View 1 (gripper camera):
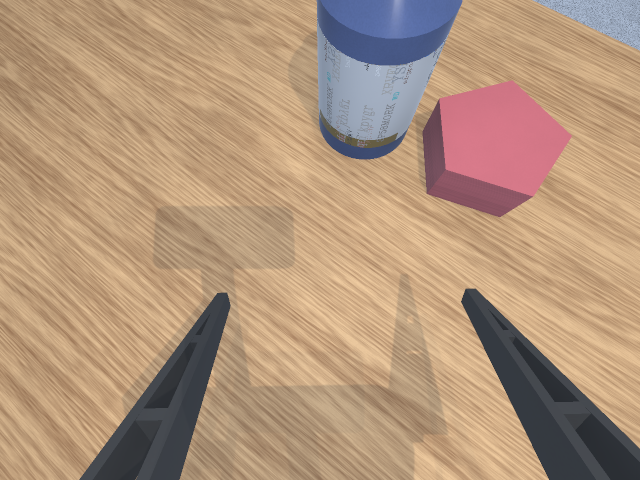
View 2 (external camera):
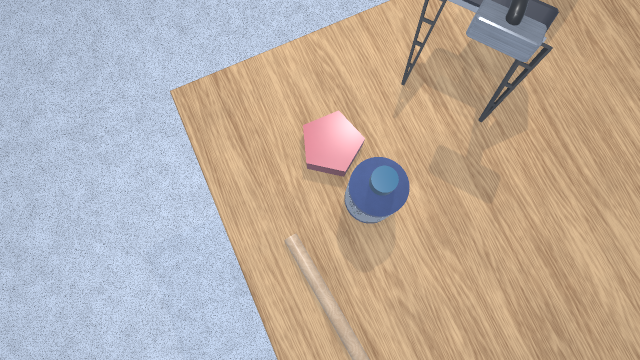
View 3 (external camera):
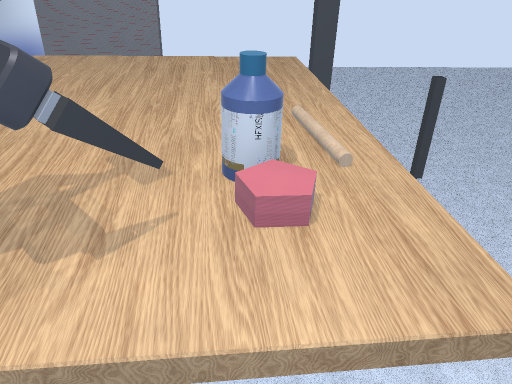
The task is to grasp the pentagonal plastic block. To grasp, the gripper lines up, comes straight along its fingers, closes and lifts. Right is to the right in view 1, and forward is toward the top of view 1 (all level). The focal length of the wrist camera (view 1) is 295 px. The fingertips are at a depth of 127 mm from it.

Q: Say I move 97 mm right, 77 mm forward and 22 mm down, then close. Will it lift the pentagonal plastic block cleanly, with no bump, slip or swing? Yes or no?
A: No

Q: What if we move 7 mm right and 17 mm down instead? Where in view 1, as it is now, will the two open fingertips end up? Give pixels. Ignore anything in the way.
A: (253, 302) and (461, 298)

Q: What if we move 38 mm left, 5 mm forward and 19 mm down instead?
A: (165, 293) and (367, 289)

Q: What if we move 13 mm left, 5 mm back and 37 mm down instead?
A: (226, 315) and (410, 311)

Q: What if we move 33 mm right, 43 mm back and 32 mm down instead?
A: (307, 393) and (512, 390)

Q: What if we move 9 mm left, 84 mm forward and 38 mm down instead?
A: (244, 171) and (403, 167)

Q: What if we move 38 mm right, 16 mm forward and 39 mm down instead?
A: (317, 277) and (494, 274)

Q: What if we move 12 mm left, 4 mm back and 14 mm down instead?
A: (211, 310) and (424, 306)
